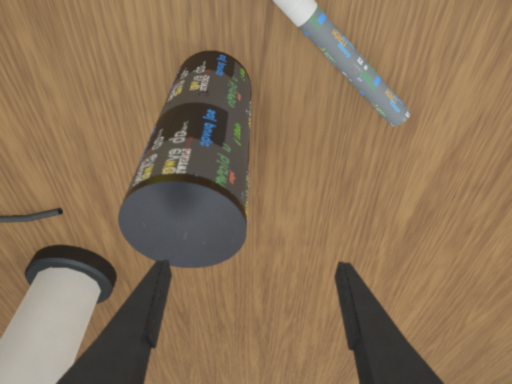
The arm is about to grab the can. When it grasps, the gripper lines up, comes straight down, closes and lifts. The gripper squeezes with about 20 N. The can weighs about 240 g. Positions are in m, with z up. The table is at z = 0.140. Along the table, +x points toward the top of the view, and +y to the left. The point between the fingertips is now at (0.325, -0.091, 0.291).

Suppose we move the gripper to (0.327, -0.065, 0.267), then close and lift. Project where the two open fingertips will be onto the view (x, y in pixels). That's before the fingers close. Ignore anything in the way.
(120, 219) and (268, 220)

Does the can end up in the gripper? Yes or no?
Yes

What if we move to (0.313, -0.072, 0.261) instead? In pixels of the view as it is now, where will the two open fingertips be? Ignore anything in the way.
(148, 229) and (283, 230)

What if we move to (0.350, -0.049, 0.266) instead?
(68, 175) and (230, 177)

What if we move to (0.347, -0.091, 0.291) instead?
(160, 228) and (345, 230)

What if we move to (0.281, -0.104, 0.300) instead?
(211, 342) and (353, 343)
